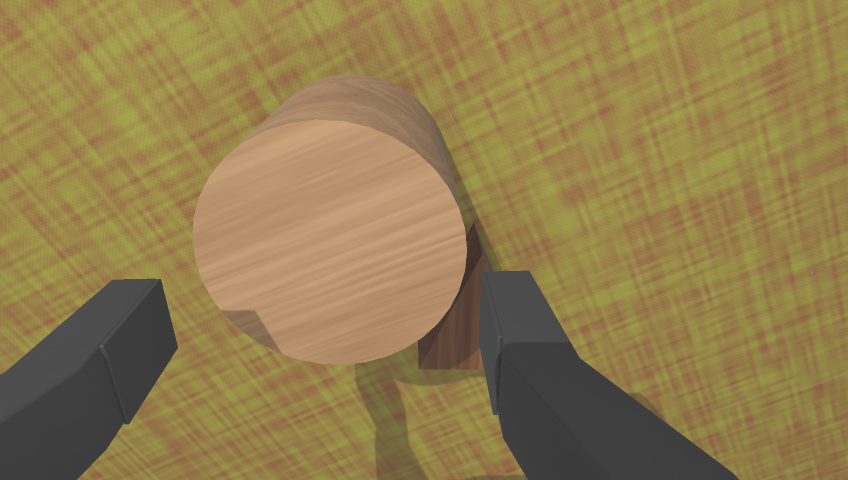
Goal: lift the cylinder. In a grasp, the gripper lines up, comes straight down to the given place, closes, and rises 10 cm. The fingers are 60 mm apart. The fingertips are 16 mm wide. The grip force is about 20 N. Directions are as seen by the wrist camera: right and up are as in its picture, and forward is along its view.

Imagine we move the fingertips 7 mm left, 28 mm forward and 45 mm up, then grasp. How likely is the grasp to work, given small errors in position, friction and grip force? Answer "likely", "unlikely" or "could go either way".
unlikely

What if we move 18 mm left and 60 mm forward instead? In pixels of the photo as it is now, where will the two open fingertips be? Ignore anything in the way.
(203, 287) and (399, 282)

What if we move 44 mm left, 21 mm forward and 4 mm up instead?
(22, 285) and (282, 280)

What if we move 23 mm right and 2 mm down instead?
(289, 322) and (597, 315)

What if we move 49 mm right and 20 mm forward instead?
(424, 304) and (683, 298)
